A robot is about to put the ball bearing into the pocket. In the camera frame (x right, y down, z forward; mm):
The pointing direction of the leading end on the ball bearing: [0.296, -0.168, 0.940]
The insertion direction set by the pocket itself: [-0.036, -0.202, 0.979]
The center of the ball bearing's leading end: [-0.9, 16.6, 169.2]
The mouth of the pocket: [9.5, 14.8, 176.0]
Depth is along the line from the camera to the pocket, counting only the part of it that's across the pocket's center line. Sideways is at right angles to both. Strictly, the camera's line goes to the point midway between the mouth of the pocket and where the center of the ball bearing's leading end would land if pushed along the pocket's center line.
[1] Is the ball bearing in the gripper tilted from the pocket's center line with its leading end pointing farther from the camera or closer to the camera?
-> Farther

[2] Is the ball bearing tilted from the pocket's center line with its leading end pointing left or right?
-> Right

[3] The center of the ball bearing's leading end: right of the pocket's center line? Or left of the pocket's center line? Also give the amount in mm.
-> Left, 11 mm
